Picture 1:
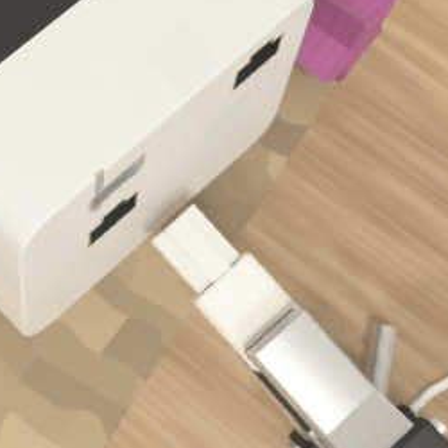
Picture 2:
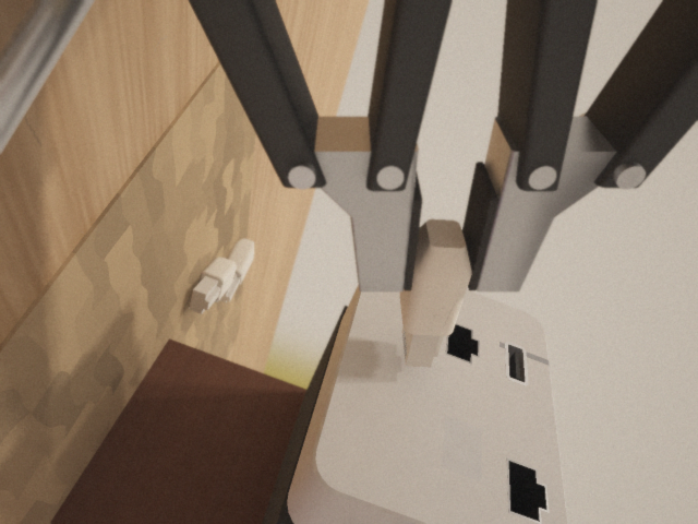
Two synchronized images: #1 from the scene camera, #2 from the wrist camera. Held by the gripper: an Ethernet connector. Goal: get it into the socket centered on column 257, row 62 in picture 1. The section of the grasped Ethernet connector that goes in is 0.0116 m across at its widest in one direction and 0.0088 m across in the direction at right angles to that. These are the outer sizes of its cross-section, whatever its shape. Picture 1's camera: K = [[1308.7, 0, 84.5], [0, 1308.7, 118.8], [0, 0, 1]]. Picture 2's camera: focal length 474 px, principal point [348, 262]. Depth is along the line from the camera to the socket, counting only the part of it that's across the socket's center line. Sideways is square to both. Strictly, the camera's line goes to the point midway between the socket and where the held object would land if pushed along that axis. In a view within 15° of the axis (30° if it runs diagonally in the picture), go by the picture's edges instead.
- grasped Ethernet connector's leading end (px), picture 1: [171, 223]
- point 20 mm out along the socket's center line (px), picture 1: [332, 129]
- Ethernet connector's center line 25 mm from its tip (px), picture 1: [251, 311]
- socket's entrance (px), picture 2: [523, 489]
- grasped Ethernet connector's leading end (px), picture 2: [415, 349]
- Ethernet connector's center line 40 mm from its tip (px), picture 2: [445, 234]
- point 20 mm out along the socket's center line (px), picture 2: [573, 456]
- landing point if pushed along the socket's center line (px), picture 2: [408, 359]
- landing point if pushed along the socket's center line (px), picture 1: [154, 206]
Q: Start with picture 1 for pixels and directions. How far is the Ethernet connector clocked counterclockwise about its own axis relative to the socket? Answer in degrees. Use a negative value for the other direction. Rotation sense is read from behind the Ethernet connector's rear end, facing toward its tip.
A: 13
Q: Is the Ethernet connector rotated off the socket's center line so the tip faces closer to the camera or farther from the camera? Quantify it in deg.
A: closer, 12 degrees
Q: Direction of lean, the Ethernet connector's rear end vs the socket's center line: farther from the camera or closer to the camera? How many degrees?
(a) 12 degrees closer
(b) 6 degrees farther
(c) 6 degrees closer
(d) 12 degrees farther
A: d
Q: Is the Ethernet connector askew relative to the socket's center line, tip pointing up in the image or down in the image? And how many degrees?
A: up, 4 degrees
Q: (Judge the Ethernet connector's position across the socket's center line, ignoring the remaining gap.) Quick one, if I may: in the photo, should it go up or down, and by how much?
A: Up, 35.9 mm
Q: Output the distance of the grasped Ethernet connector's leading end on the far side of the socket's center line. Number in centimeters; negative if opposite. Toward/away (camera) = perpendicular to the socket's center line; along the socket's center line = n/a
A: 2.09
